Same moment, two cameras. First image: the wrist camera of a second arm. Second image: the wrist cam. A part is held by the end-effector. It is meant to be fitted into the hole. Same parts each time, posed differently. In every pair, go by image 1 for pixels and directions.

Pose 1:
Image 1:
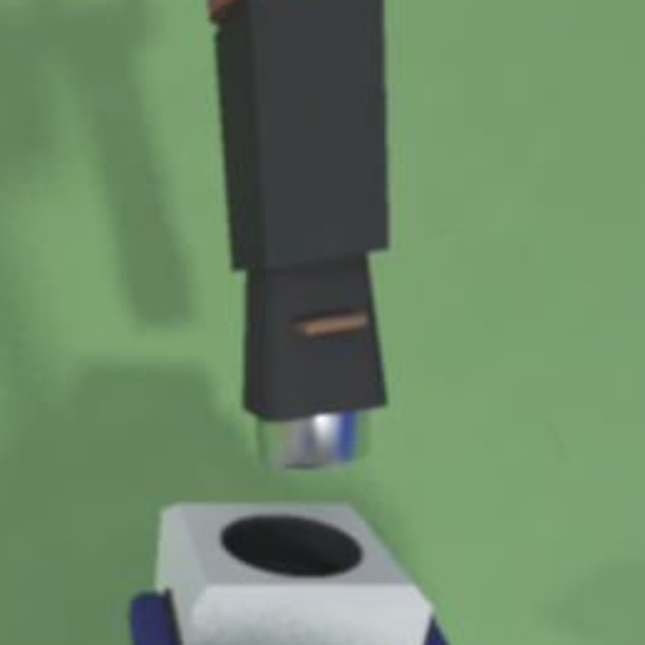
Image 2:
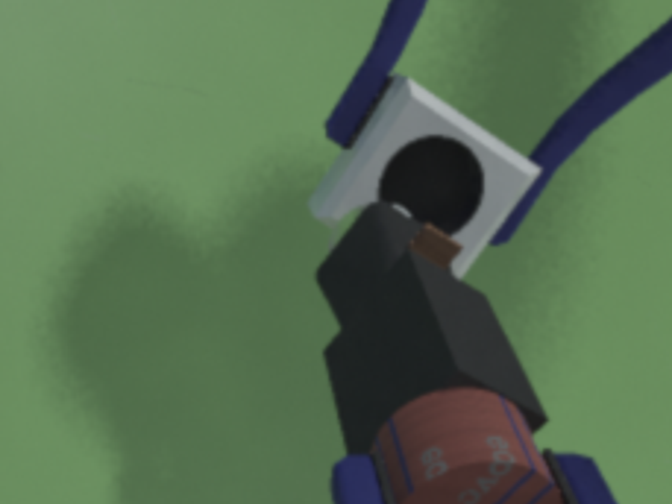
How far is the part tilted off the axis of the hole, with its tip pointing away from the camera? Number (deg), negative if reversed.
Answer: -8
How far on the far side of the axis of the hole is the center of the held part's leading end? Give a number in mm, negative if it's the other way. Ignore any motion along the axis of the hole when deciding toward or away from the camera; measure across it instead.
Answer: +13.7

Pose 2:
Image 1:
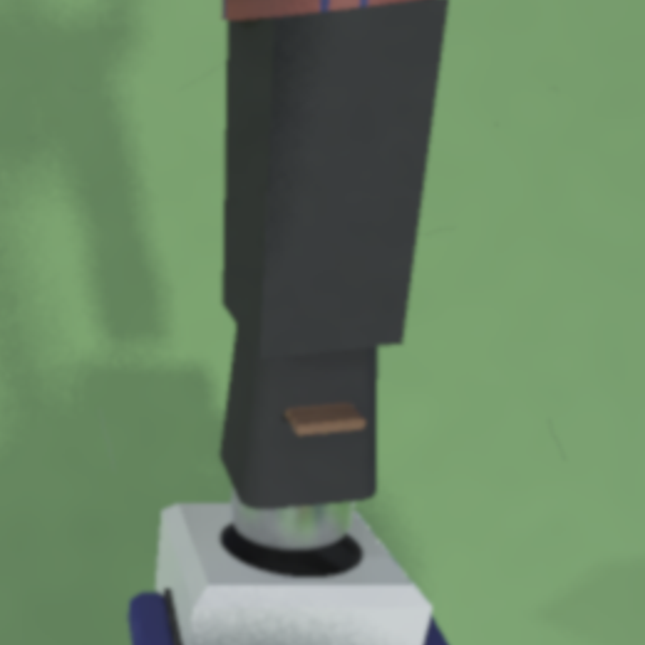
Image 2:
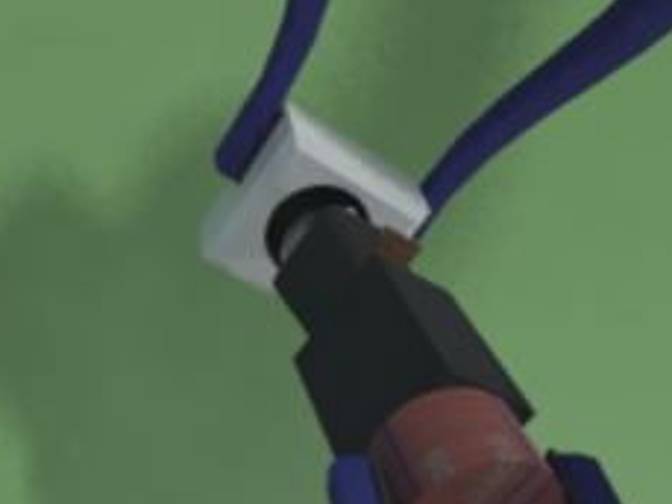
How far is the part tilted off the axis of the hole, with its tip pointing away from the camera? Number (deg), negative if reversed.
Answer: +6
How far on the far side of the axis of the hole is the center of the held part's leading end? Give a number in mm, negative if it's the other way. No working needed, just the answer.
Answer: -0.6
